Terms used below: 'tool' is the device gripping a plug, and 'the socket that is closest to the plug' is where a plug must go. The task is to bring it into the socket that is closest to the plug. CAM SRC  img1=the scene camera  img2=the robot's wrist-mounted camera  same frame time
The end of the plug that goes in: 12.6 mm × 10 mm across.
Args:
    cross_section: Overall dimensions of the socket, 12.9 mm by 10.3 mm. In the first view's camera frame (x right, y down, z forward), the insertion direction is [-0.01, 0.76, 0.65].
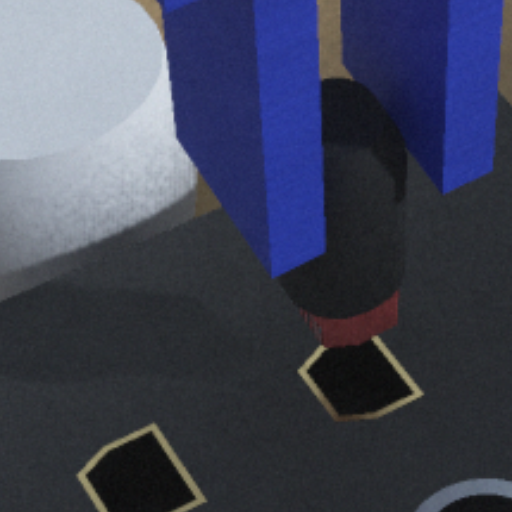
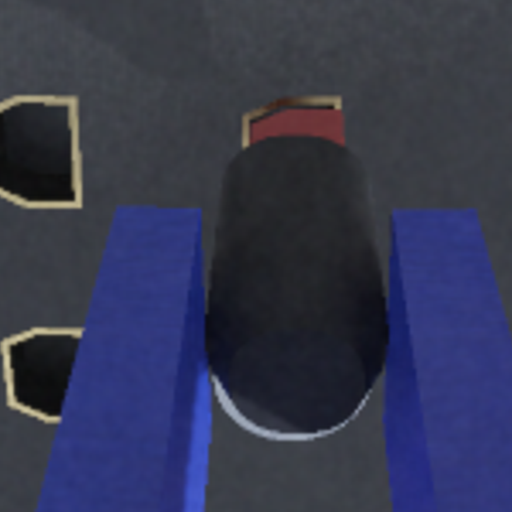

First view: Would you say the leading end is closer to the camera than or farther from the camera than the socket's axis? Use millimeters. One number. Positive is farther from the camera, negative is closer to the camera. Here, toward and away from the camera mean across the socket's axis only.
3.0

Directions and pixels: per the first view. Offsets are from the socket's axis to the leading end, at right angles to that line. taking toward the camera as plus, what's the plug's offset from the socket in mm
-3.0 mm

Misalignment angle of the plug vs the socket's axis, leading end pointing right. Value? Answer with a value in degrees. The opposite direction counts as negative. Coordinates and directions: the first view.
-1

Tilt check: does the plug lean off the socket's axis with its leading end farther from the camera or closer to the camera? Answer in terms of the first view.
farther

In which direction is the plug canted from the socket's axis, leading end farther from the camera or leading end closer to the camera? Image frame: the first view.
farther
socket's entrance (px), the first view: (356, 377)
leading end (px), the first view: (340, 307)
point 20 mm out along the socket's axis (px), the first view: (351, 274)
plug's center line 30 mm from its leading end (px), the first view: (336, 168)
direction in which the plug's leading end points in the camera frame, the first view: [-0.03, 0.65, 0.76]
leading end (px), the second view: (296, 158)
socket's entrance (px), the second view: (291, 154)
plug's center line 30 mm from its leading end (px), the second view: (296, 314)
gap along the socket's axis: 10.6 mm
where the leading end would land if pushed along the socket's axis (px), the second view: (291, 128)
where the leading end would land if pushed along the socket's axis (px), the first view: (342, 360)
